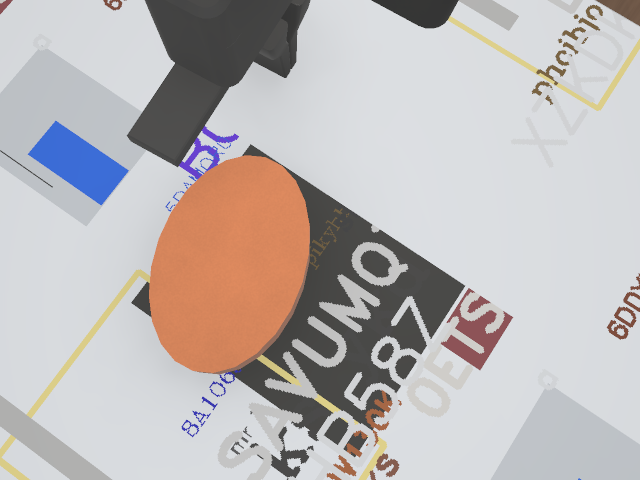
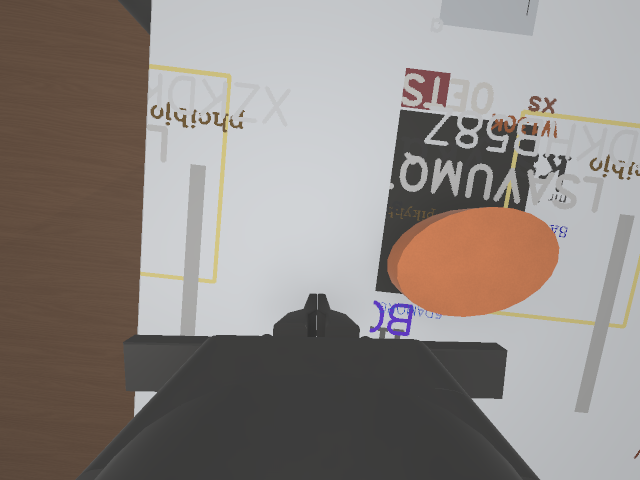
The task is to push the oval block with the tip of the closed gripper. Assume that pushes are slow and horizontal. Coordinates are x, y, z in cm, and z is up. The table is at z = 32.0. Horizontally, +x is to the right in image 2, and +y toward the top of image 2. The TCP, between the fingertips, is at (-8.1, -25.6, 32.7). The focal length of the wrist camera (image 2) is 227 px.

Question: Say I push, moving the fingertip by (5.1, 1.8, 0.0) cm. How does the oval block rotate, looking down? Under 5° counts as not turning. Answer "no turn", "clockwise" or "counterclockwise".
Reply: no turn
